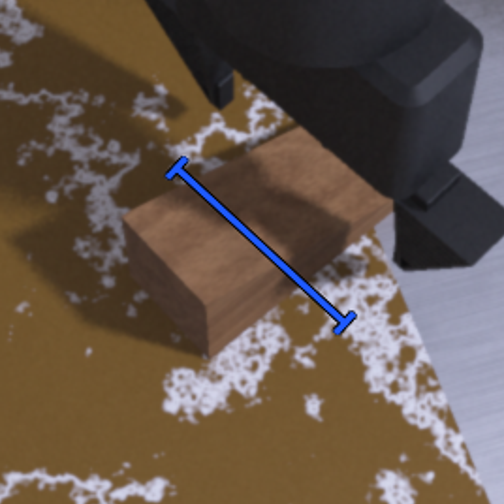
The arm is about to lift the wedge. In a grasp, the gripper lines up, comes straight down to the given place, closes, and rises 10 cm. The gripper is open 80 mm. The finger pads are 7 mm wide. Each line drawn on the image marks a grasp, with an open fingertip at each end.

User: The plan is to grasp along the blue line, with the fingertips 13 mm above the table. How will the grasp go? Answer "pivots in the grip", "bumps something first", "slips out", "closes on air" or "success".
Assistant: success
